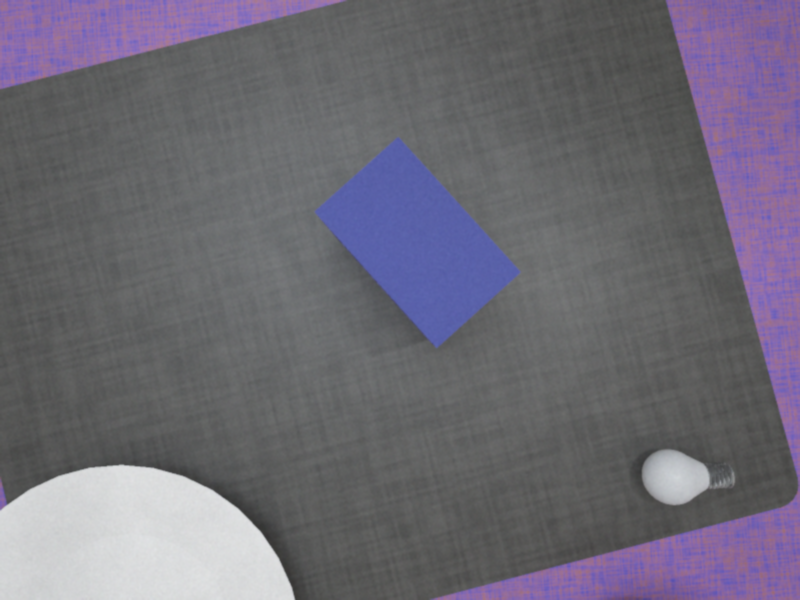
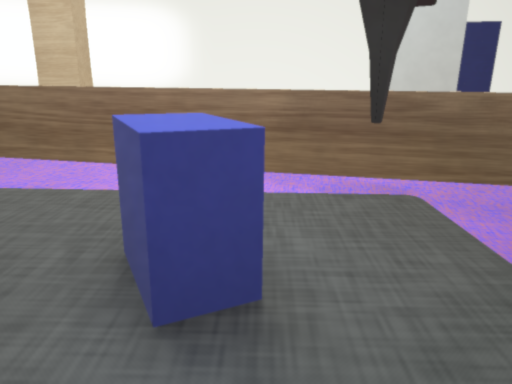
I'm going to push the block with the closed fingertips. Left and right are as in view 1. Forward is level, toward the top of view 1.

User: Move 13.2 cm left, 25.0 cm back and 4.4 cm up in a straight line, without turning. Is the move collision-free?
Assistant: Yes
